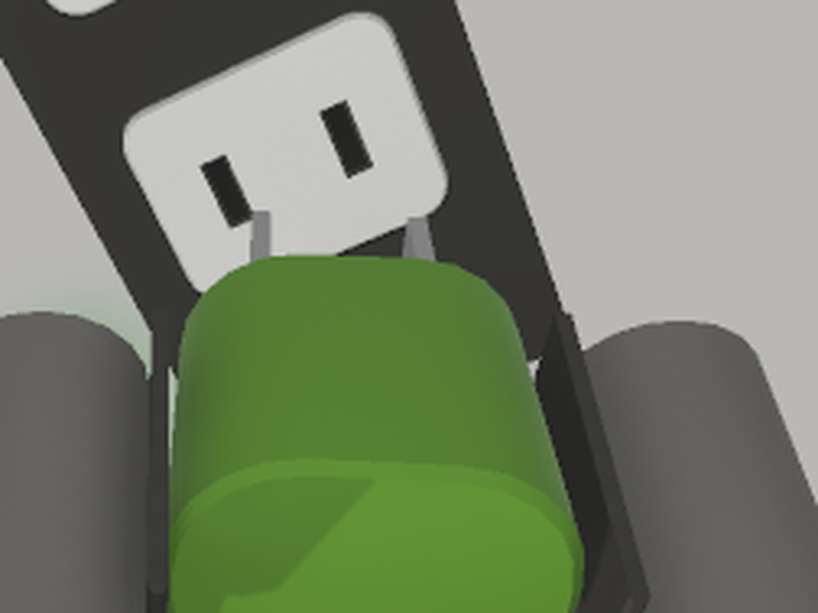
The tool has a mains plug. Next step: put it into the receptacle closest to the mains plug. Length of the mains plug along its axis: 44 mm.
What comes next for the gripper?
Tilt the mains plug's rear end 3 deg to the right, pivoting on its tip. Twist it 26 deg anticlockwise, as seen from its rear end. Move the mains plug 2.8 mm to the left and 1.9 mm further from the camera. Then guide it straight in.

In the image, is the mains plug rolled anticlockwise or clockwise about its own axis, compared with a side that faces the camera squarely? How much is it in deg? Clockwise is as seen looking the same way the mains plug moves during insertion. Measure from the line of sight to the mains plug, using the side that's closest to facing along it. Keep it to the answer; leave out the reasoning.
10 deg clockwise

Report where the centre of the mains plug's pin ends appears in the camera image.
(335, 246)

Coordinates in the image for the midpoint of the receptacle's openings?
(286, 166)

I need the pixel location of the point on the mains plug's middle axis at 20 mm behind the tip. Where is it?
(347, 373)

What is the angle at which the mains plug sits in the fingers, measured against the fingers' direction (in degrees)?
13

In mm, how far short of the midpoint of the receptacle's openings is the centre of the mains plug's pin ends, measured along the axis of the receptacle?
23.4 mm

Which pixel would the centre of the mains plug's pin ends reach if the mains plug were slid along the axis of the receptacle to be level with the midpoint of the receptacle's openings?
(310, 141)

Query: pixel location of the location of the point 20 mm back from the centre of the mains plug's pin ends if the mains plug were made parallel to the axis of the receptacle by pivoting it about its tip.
(363, 368)
